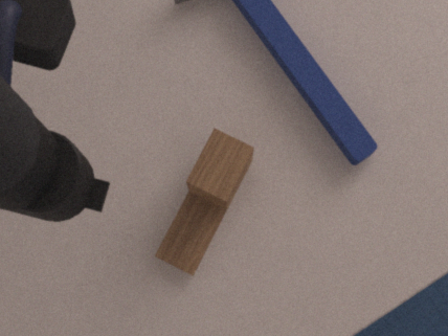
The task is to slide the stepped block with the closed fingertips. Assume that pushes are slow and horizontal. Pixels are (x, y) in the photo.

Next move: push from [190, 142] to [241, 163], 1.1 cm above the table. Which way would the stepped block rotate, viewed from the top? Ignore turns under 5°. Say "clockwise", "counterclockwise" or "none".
clockwise
